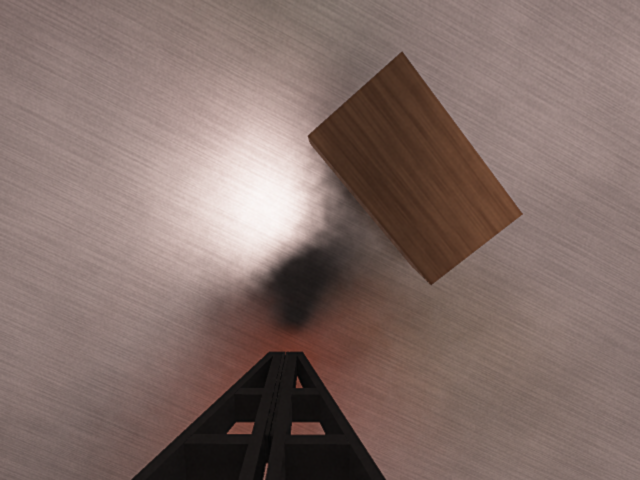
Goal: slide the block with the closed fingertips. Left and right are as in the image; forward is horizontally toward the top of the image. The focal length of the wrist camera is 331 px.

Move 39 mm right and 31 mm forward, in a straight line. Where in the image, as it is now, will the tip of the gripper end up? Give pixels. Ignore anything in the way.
(420, 261)

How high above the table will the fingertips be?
13 mm

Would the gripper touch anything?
Yes.
